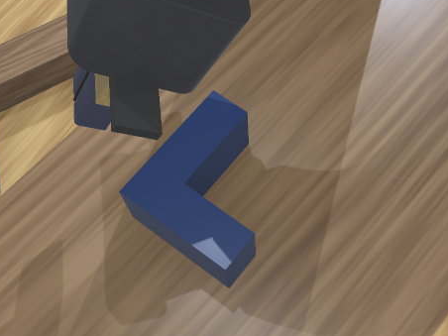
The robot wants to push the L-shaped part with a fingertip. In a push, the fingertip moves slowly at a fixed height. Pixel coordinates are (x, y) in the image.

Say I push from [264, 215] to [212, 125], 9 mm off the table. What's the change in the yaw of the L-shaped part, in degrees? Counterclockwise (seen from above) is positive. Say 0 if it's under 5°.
29
